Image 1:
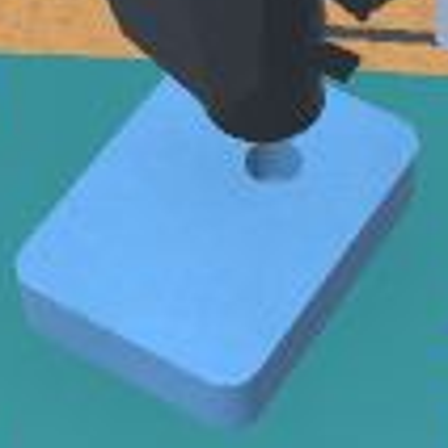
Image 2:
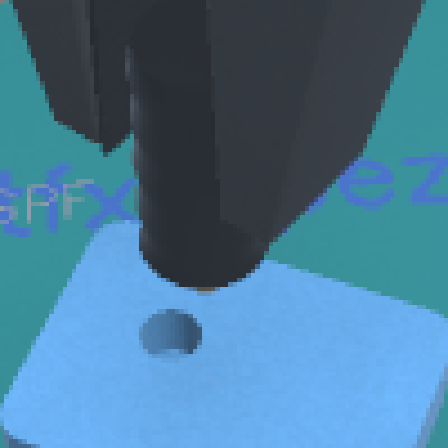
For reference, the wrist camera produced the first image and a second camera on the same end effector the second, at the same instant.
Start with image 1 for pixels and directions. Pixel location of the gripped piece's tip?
(265, 138)
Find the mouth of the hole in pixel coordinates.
(273, 161)
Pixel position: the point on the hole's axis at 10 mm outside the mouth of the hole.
(272, 102)
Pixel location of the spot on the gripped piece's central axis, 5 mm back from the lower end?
(264, 107)
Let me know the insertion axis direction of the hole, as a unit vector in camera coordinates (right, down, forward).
[0.02, 0.45, 0.89]
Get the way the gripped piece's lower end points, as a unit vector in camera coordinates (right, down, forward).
[0.02, 0.45, 0.89]
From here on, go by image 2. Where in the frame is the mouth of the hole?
(170, 335)
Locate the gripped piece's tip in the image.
(205, 284)
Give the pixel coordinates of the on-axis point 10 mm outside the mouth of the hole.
(167, 271)
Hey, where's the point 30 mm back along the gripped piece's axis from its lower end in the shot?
(199, 57)
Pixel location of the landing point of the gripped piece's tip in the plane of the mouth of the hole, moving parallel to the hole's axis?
(206, 336)
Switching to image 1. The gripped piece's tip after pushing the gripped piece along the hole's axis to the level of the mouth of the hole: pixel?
(266, 187)
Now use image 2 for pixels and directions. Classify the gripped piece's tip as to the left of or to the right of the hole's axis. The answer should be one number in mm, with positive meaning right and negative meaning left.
3.5
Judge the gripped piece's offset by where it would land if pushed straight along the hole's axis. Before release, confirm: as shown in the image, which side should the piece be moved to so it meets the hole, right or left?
Left
